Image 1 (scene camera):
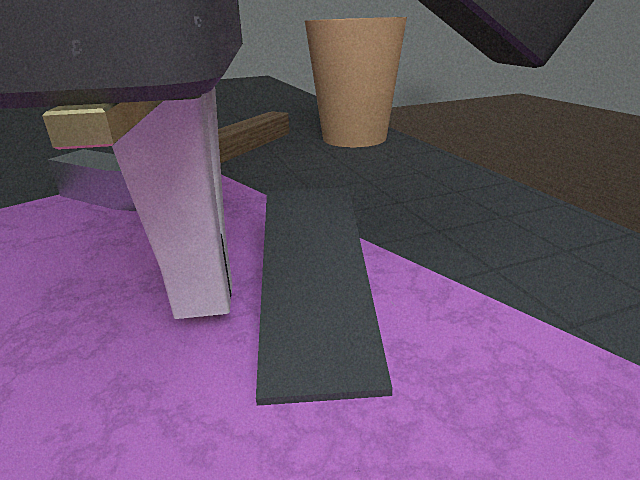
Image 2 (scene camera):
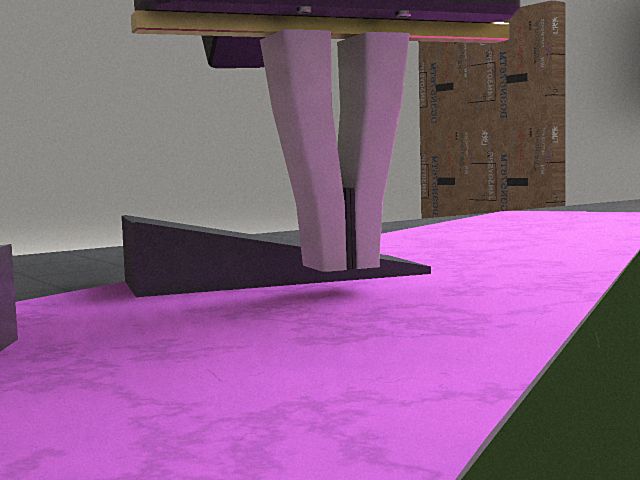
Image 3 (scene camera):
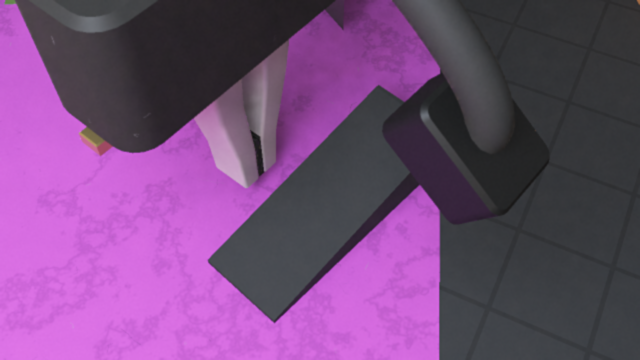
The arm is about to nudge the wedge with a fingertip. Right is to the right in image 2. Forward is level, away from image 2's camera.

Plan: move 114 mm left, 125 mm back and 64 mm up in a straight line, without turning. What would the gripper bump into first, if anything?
Nothing
